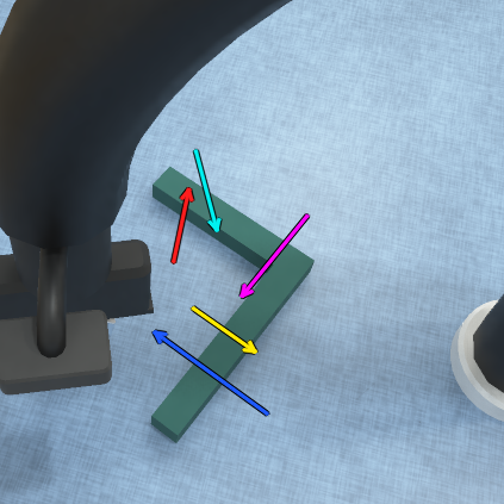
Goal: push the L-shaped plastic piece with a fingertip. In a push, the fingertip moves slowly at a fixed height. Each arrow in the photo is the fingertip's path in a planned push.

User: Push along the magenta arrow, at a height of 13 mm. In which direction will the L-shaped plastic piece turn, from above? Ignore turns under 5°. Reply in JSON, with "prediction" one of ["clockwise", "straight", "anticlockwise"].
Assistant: {"prediction": "clockwise"}
